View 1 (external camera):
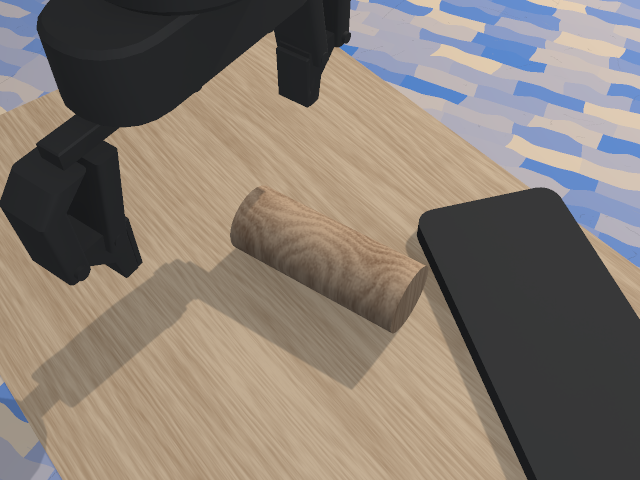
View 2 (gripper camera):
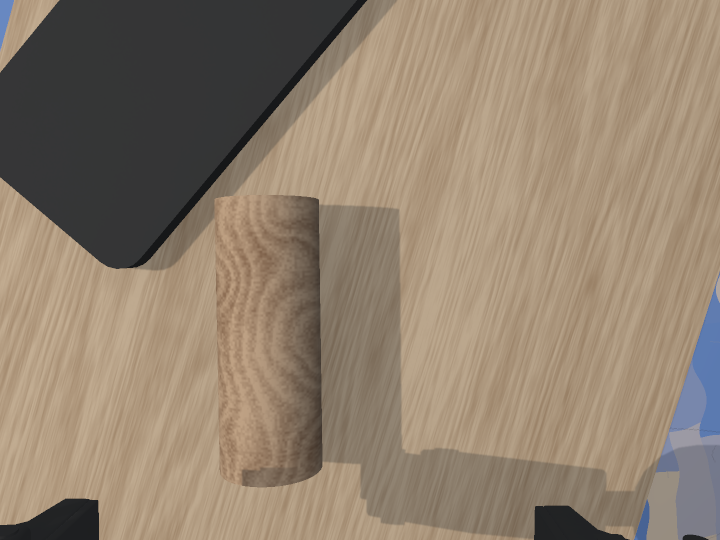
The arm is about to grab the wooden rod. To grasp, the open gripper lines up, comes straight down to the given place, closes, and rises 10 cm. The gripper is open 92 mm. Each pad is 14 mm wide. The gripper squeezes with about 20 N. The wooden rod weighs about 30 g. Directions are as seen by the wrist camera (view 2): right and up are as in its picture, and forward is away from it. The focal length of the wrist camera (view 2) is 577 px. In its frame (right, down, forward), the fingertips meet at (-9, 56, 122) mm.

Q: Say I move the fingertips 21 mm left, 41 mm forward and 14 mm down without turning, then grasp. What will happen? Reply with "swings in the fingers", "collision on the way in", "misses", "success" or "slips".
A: misses

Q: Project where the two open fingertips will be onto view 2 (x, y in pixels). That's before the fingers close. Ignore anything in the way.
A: (91, 516) and (416, 520)

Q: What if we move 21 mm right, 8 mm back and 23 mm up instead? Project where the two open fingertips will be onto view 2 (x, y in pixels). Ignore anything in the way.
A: (184, 434) and (649, 440)

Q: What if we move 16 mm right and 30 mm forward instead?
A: (212, 480) and (561, 485)
